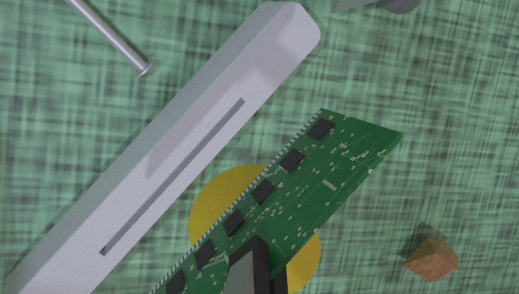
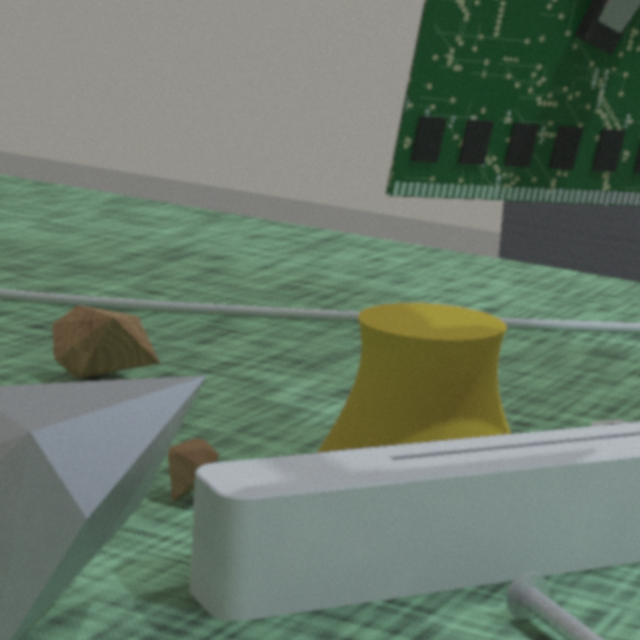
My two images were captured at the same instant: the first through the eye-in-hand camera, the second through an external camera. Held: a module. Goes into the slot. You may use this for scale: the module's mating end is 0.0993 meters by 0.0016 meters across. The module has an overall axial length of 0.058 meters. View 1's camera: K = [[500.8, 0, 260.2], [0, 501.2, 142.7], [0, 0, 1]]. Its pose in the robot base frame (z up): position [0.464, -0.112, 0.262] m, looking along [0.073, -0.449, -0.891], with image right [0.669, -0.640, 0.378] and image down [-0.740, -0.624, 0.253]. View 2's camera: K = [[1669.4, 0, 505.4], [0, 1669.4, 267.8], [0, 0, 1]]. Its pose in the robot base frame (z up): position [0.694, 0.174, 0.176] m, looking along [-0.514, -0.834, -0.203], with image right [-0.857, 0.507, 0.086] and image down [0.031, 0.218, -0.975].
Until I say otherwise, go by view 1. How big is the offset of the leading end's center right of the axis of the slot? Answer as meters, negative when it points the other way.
0.0049
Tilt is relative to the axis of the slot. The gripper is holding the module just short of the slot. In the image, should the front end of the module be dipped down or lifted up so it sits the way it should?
up
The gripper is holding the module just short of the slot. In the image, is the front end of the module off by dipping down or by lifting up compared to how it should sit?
down
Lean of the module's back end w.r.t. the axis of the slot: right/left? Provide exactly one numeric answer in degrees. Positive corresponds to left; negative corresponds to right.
8.8
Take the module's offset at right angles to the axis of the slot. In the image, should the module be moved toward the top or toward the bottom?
Bottom
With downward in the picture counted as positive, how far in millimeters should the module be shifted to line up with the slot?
+9.7 mm
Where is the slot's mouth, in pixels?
(173, 176)
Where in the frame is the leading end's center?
(229, 209)
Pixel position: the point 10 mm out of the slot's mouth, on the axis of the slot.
(178, 182)
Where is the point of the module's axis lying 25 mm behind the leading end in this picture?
(242, 233)
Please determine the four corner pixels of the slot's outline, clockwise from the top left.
(239, 98), (244, 103), (105, 255), (99, 251)
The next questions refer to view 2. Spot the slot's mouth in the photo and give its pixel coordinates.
(550, 442)
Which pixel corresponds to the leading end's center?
(549, 201)
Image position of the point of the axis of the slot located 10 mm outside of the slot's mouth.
(553, 408)
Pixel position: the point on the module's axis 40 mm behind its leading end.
(582, 59)
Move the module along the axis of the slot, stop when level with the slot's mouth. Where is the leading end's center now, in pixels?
(526, 449)
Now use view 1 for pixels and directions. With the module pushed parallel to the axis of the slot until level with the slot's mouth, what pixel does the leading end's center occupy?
(182, 155)
